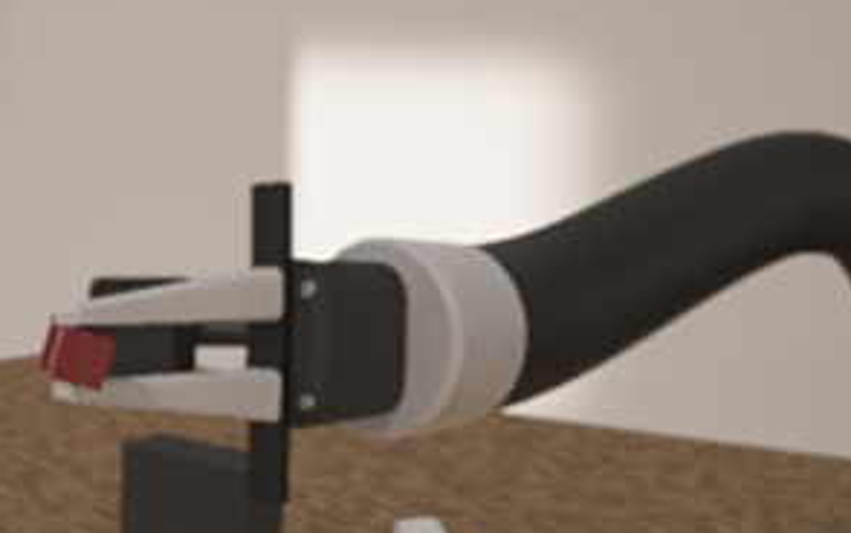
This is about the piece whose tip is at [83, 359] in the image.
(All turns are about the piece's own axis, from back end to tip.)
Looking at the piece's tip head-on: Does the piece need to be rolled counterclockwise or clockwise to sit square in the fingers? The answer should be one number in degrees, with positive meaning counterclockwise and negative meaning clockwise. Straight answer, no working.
17.3

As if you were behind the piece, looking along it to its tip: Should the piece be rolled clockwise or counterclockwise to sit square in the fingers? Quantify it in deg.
Clockwise, 17.3°

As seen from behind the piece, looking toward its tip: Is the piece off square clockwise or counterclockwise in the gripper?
Counterclockwise

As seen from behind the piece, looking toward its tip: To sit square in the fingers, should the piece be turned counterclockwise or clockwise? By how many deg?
Clockwise, 17.3°
